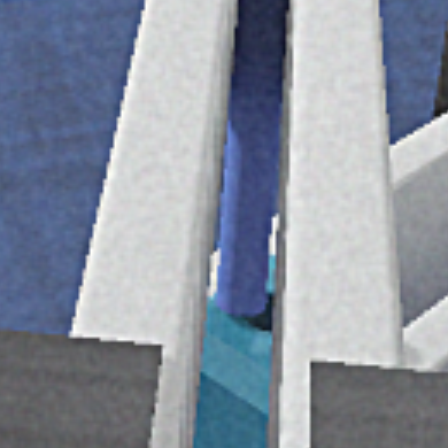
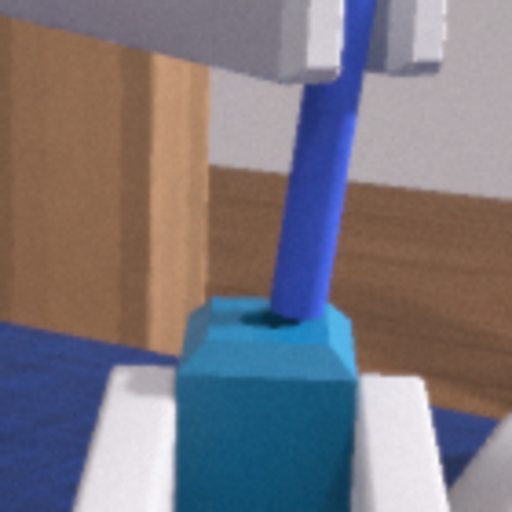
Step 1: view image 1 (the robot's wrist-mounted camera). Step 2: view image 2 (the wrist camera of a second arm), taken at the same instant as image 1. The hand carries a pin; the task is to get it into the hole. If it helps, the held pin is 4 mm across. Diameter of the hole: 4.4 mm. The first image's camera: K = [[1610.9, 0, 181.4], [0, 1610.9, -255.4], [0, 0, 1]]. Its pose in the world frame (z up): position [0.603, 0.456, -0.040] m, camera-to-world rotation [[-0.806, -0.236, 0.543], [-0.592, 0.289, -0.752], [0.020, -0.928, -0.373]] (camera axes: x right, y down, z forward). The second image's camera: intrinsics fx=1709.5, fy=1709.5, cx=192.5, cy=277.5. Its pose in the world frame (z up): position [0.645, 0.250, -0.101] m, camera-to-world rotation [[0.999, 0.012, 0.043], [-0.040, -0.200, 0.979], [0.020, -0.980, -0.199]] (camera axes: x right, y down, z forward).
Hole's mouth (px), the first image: x=270, y=311
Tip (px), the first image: x=240, y=303
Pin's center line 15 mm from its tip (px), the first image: x=254, y=122
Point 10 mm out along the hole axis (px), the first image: x=279, y=203
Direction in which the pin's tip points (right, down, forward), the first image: [-0.06, 0.99, 0.16]
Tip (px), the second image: x=296, y=307
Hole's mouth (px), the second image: x=269, y=318
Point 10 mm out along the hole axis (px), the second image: x=275, y=181
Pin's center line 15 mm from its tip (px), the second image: x=328, y=110
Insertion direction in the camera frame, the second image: [-0.03, 0.97, 0.25]
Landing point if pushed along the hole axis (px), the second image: x=296, y=314
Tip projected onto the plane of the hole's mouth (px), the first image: x=240, y=308

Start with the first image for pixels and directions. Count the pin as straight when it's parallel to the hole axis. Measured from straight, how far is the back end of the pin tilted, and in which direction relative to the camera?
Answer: 10°, away from the camera

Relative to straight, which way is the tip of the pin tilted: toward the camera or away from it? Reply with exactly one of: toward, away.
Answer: toward
